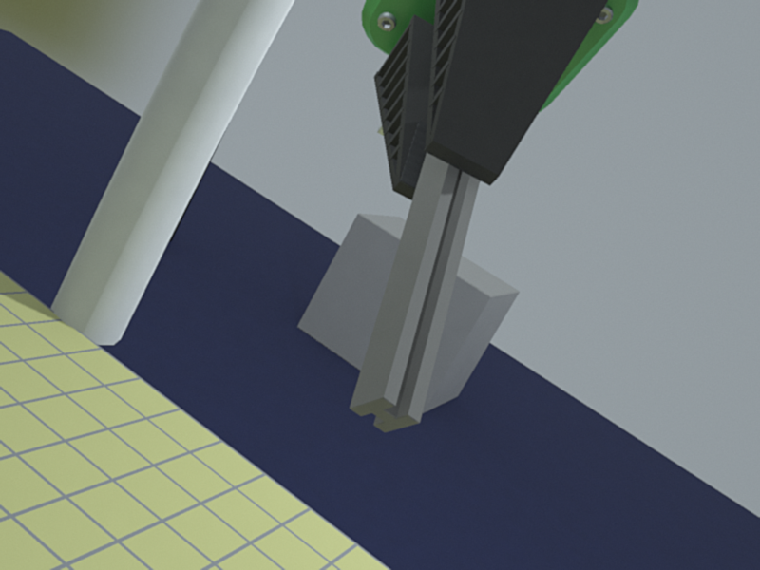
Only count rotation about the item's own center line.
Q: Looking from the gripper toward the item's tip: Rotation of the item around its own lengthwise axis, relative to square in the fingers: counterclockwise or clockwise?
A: counterclockwise
